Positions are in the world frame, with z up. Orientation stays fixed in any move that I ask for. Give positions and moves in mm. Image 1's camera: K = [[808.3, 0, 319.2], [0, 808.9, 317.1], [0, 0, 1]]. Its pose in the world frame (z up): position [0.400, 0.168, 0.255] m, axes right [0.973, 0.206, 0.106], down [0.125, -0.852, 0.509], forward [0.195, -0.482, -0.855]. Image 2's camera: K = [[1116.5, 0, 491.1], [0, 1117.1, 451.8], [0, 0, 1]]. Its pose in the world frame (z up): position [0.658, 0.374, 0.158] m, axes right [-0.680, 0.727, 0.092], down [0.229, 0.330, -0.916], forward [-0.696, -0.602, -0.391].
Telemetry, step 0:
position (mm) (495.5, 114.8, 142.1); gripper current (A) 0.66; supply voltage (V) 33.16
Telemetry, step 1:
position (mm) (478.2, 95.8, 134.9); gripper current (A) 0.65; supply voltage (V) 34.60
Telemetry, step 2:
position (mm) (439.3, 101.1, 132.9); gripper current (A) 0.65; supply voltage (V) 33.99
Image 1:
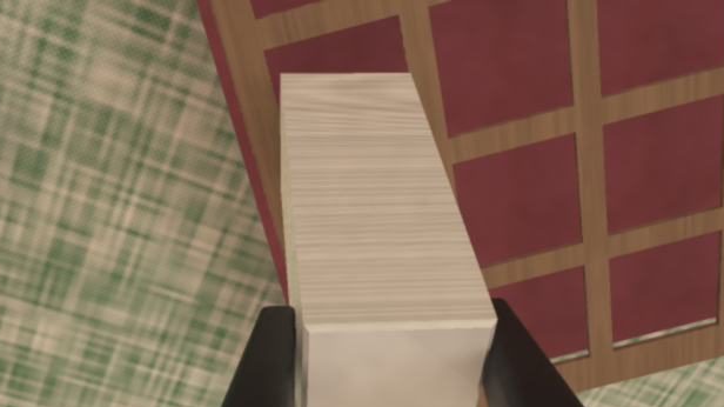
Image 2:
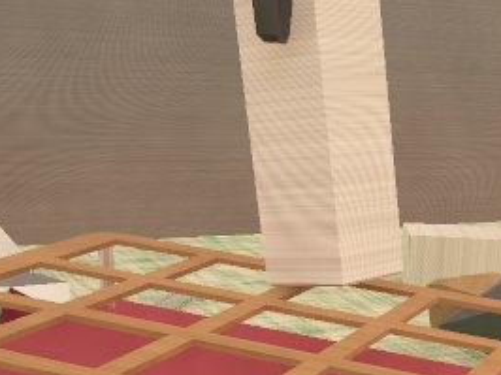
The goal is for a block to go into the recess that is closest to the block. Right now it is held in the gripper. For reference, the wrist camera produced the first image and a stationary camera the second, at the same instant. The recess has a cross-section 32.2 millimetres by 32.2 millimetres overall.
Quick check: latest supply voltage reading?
33.99 V
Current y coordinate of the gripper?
101.1
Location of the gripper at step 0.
(495.5, 114.8, 142.1)
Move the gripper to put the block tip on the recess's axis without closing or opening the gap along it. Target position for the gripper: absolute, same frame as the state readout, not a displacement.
(439.2, 107.3, 132.9)
